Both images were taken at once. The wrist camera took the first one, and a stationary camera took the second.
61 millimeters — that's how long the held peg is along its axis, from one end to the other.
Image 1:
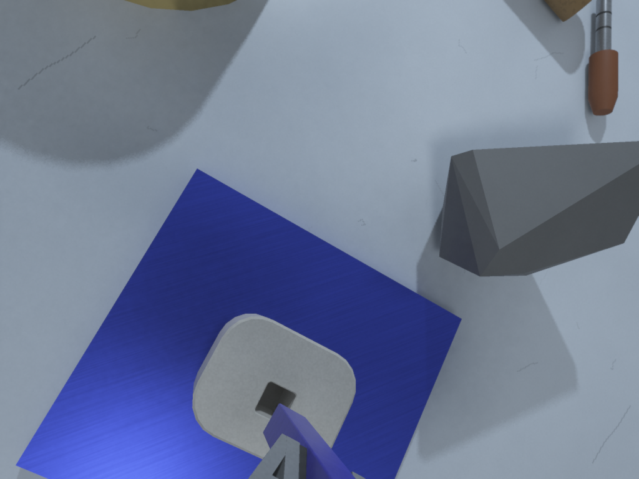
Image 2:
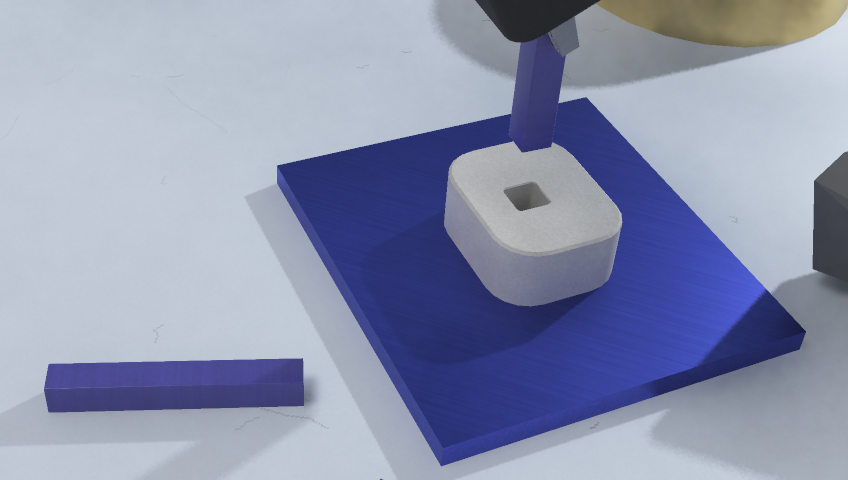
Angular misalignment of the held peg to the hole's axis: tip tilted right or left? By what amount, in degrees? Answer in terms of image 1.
0°
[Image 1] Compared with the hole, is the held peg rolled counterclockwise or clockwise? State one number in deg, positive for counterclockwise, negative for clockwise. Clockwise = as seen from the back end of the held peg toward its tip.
-3
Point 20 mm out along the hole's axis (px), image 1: (288, 421)
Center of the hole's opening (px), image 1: (275, 403)
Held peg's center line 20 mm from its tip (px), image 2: (539, 74)
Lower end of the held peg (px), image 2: (529, 140)
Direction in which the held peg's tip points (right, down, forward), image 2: [-0.06, 0.76, 0.65]
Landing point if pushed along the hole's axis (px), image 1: (273, 407)
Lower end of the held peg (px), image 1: (284, 425)
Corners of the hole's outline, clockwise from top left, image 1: (269, 381), (297, 394), (282, 425), (253, 411)
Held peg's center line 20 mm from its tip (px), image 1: (301, 452)
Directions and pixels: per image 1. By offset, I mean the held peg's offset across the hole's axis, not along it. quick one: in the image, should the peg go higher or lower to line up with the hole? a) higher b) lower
a
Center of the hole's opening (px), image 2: (526, 195)
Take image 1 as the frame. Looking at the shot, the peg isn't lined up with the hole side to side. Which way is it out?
Left
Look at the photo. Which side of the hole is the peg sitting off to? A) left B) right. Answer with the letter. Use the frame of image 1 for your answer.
A
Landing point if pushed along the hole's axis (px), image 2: (521, 197)
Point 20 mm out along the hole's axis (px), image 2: (535, 135)
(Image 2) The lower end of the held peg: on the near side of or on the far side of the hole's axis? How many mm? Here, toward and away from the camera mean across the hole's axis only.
0.8 mm to the near side
